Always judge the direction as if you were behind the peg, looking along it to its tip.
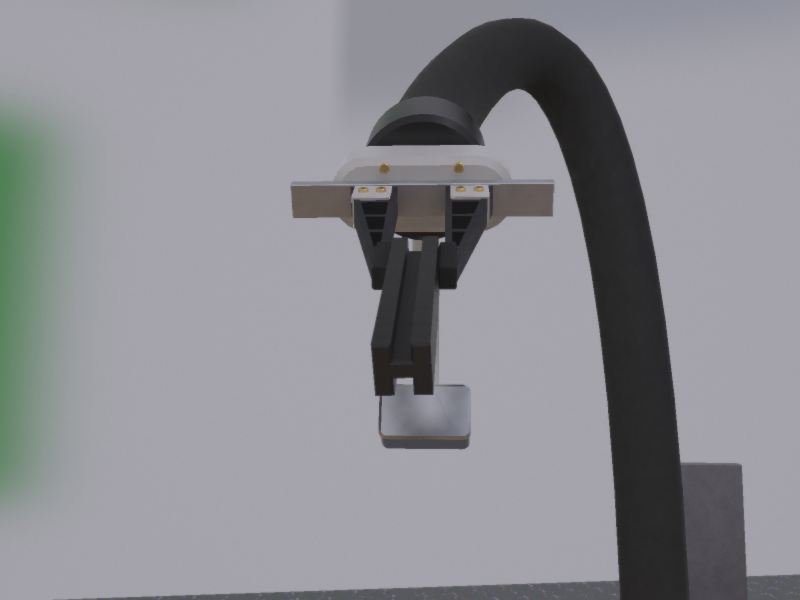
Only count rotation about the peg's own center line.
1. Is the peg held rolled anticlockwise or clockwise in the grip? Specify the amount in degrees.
clockwise, 2 degrees
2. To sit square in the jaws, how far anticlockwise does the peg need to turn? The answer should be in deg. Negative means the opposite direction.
2
